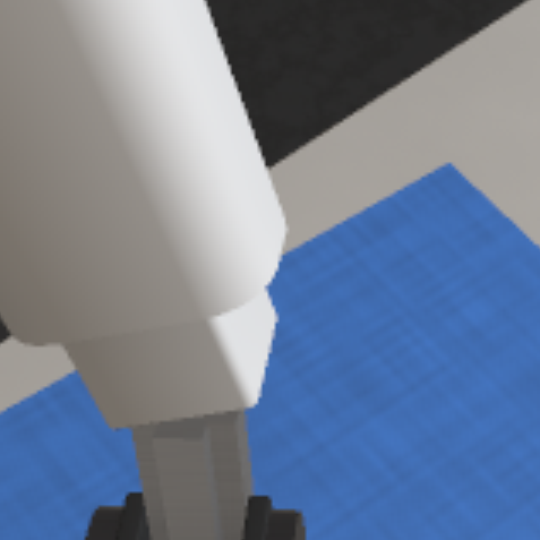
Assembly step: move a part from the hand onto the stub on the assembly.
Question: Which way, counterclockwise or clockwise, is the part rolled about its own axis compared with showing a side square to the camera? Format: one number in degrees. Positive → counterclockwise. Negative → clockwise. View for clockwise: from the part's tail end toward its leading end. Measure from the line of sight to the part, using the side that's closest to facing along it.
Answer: -25

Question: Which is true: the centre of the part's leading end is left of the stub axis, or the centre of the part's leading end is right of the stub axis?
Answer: right

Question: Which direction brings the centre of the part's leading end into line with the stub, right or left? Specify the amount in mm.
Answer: left, 1.3 mm

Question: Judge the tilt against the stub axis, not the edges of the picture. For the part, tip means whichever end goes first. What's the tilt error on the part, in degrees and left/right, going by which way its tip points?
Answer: 15° right

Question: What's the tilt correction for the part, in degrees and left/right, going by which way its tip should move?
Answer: 15° left

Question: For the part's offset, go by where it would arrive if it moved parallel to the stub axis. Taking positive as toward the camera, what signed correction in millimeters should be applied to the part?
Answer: -4.6 mm
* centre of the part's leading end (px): (196, 371)
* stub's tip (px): (187, 409)
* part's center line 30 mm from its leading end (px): (55, 76)
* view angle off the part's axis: 57°
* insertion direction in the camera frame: [-0.03, 0.80, 0.60]
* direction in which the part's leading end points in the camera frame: [0.20, 0.71, 0.68]
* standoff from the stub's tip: 7.2 mm
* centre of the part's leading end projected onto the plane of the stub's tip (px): (204, 432)
